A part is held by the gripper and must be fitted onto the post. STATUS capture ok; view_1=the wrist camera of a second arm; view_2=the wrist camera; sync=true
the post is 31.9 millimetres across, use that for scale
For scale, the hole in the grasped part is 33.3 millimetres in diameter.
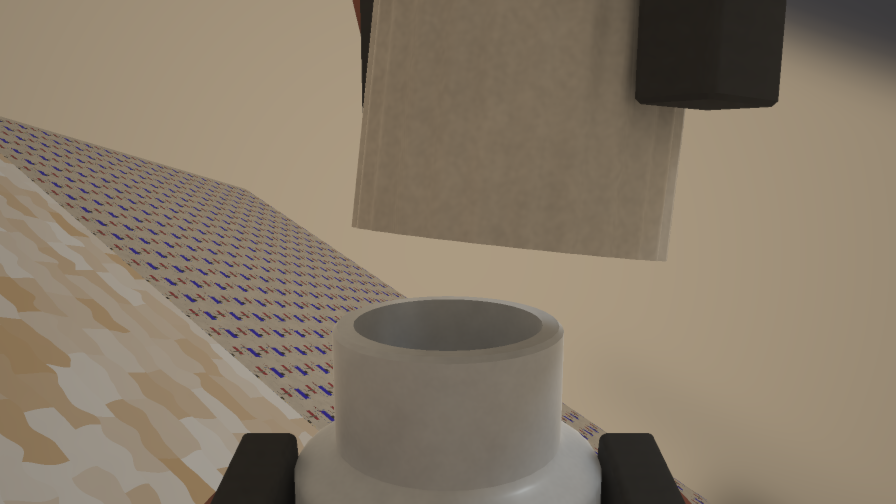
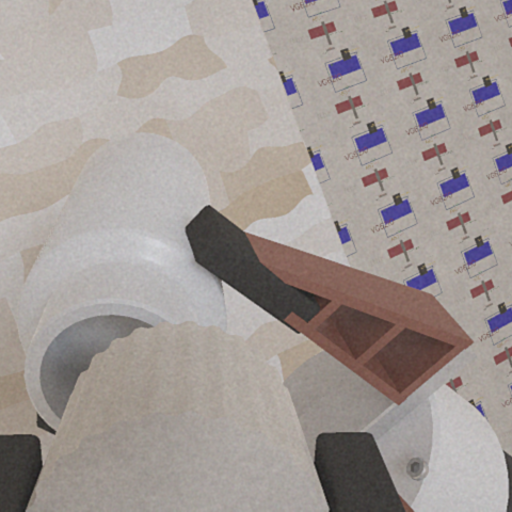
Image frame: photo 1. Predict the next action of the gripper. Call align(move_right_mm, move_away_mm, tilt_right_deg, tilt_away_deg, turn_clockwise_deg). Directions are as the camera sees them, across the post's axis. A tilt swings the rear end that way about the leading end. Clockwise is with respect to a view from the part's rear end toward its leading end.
align(-7.4, 9.4, -6, -7, 0)
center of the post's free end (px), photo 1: [448, 321]
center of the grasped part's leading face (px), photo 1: [505, 242]
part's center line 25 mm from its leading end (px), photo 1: [528, 33]
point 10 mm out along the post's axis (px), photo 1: [448, 250]
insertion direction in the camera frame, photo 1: [0.00, 0.99, 0.16]
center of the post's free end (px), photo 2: [113, 380]
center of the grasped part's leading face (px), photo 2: [180, 429]
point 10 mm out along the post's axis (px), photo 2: [107, 414]
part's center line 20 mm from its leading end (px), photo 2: [178, 504]
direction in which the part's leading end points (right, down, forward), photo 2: [0.00, -0.22, 0.98]
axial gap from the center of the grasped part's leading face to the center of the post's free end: 12.5 mm
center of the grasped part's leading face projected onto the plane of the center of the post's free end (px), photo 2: [180, 385]
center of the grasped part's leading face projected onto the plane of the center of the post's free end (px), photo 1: [504, 342]
